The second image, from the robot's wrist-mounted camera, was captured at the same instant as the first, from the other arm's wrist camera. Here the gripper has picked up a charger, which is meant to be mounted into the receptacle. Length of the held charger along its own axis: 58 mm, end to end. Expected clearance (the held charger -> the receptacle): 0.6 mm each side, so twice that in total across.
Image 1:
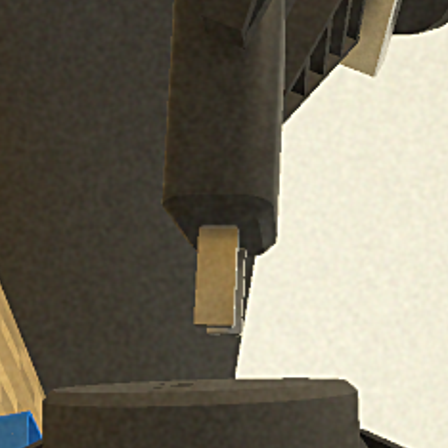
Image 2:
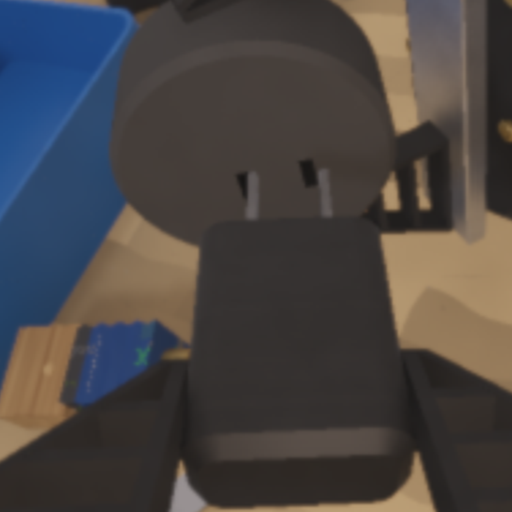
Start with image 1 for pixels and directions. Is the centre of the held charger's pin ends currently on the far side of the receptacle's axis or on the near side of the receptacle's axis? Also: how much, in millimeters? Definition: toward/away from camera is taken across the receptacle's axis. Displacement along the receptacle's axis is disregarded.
3.1 mm to the near side
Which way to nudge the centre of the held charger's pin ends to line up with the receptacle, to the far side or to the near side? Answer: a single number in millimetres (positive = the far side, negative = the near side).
3.1
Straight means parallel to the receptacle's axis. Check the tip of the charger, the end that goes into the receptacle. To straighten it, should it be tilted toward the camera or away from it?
Away from it
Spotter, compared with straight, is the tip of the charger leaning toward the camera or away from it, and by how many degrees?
Toward the camera, 1.6°
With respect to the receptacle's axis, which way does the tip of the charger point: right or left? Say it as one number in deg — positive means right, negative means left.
-4.9
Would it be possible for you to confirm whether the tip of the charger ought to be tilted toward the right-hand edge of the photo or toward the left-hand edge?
It ought to be tilted toward the right-hand edge.
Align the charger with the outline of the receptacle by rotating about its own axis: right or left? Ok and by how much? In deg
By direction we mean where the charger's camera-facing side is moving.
10.4 degrees right
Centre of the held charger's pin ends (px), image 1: [219, 331]
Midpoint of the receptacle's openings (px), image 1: [178, 385]
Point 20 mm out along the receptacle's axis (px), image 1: [174, 274]
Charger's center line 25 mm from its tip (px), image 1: [226, 190]
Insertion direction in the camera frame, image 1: [0.03, 1.00, -0.03]
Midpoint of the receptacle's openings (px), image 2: [277, 179]
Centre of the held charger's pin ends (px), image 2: [288, 183]
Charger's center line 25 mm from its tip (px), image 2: [292, 286]
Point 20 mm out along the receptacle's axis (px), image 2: [284, 257]
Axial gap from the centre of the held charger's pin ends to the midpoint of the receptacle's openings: 9.1 mm
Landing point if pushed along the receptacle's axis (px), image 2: [284, 149]
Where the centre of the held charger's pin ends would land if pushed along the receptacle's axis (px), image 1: [221, 384]
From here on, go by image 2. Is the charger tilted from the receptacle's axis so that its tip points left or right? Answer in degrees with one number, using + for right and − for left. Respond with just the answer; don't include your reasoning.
2.3
